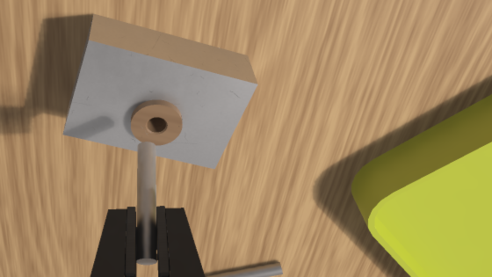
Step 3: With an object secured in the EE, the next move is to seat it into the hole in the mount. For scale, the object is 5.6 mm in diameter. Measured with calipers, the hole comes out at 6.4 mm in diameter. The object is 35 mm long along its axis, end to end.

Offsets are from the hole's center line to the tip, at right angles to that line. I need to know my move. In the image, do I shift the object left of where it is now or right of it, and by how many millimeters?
Right of it, 3.4 mm
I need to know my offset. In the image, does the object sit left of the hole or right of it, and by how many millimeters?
Left of it, 3.4 mm
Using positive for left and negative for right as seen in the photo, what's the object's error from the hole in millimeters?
+3.4 mm
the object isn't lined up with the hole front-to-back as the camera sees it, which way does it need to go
back, away from the camera
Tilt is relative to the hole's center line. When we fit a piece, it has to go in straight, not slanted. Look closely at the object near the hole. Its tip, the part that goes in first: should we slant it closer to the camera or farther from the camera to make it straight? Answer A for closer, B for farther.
B
